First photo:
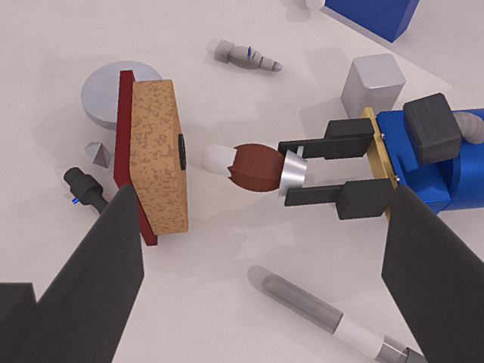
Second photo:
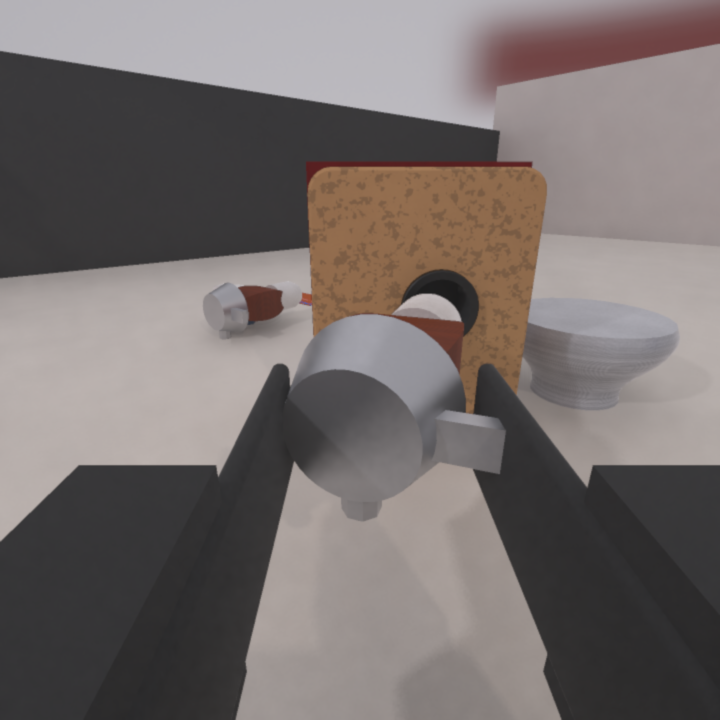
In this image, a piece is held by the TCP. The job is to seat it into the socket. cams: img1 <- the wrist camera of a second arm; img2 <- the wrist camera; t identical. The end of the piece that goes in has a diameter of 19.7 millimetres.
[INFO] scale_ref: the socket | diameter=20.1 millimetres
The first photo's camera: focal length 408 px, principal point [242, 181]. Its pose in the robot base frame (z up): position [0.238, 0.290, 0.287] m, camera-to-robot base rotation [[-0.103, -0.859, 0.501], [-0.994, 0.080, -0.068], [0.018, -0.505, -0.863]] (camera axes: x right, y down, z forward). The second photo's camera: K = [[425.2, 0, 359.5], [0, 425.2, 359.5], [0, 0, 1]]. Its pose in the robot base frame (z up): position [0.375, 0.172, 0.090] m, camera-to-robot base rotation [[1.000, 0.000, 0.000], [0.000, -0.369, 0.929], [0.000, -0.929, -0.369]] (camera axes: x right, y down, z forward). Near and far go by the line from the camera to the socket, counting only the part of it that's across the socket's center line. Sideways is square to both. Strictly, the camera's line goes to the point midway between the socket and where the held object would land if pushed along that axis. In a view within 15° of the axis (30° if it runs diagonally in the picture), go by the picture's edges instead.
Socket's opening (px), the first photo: [184, 151]
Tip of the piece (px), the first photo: [203, 157]
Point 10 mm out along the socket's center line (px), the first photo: [198, 150]
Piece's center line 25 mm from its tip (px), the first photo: [238, 164]
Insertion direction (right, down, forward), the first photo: [-0.99, 0.08, -0.07]
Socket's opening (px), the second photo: [440, 309]
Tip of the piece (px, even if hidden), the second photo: [430, 322]
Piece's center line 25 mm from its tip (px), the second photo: [412, 348]
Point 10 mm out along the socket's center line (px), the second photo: [446, 318]
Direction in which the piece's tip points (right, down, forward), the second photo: [0.33, -0.34, 0.88]
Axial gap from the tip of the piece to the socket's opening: 13 mm
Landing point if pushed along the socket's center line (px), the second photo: [424, 311]
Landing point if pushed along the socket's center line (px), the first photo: [184, 158]
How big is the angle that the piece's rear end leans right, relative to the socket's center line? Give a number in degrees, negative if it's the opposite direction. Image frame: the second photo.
-15.9
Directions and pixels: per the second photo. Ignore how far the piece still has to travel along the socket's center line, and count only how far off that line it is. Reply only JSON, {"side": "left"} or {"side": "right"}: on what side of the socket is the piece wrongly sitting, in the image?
{"side": "left"}
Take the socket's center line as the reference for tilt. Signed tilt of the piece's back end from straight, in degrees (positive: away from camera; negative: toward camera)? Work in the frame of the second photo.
-11.3°
